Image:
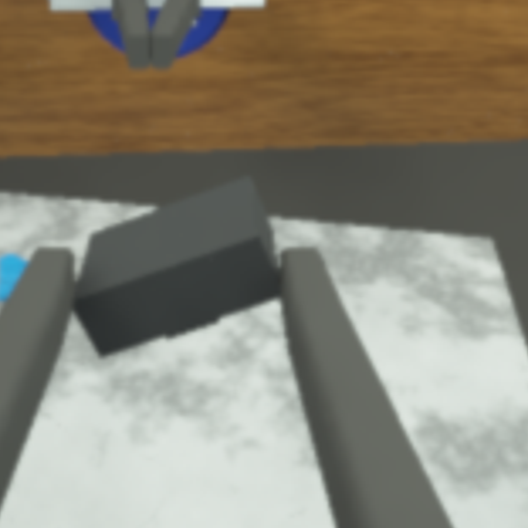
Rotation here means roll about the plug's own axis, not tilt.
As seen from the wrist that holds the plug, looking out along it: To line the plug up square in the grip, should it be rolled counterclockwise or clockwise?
clockwise
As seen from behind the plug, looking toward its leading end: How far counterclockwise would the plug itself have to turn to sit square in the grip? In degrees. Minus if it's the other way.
-23
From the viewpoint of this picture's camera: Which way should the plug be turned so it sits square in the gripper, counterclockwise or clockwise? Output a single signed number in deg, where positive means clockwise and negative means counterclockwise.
23
